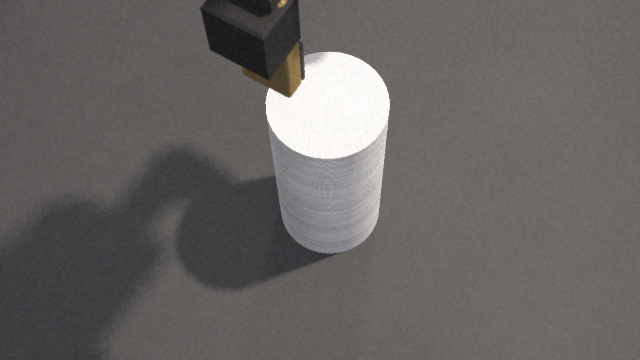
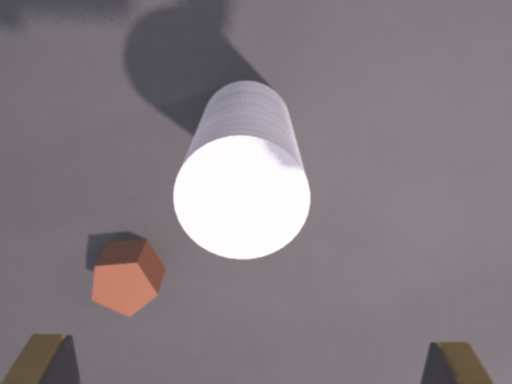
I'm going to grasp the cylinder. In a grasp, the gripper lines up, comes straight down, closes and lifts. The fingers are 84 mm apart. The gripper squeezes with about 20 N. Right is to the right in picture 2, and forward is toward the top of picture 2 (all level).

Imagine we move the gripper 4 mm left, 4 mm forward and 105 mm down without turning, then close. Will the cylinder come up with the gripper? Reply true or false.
true

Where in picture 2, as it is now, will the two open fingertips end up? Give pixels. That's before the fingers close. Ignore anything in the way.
(152, 182) and (337, 186)

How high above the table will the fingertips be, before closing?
92 mm
